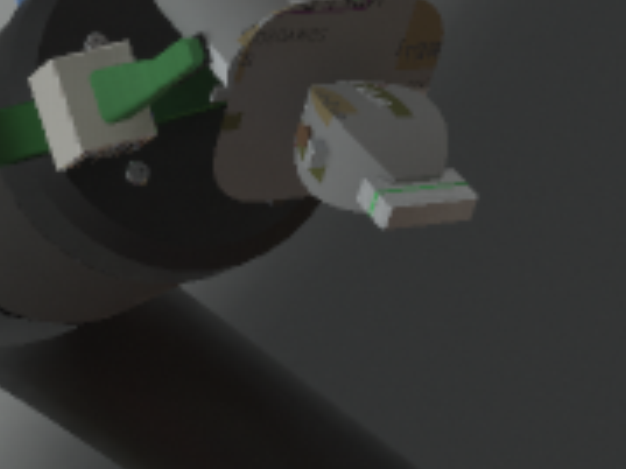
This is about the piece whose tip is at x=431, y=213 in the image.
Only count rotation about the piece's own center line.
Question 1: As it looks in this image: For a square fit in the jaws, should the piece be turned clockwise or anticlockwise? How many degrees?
anticlockwise, 12°
